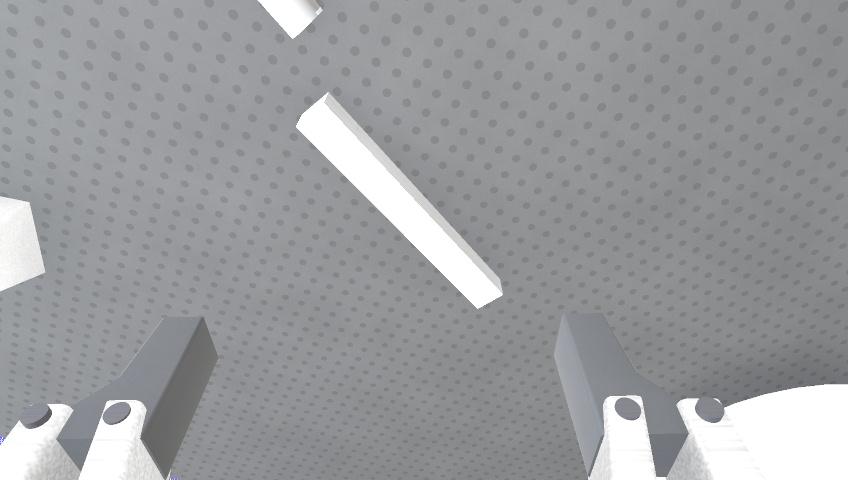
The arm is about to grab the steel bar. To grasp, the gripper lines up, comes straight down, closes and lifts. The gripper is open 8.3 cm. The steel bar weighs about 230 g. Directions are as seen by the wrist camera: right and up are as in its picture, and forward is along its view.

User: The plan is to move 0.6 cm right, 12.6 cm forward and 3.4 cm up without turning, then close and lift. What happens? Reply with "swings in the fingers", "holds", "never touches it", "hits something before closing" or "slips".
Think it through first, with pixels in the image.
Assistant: Open fingertips: (333, 218) and (501, 216)
Their height above the table: 0.6 cm
Way in: clear.
The fingers overlap it by 0.7 cm from their tips.
Width at the pads: 3.1 cm
Once gripped, the pads press on it head-on.
Weight: about 230 g
Center of mass: (411, 213), 0.4 cm horizontally from the middle of where it's gripped
The pads can hold that.
Answer: holds

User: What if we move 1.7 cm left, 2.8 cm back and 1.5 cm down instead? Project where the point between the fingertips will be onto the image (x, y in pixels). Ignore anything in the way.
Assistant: (276, 447)

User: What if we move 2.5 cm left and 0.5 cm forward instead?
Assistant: (286, 333)

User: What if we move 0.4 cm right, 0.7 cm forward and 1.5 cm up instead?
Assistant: (404, 271)

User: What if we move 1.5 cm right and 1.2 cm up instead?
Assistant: (447, 288)
